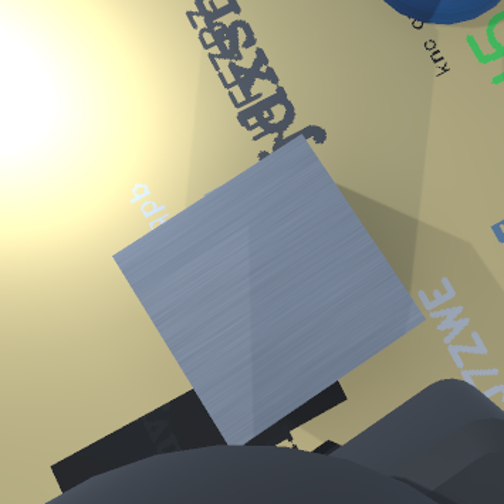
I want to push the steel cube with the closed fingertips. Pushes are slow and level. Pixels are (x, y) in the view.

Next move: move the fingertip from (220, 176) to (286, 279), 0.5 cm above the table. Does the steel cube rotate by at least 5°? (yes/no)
no
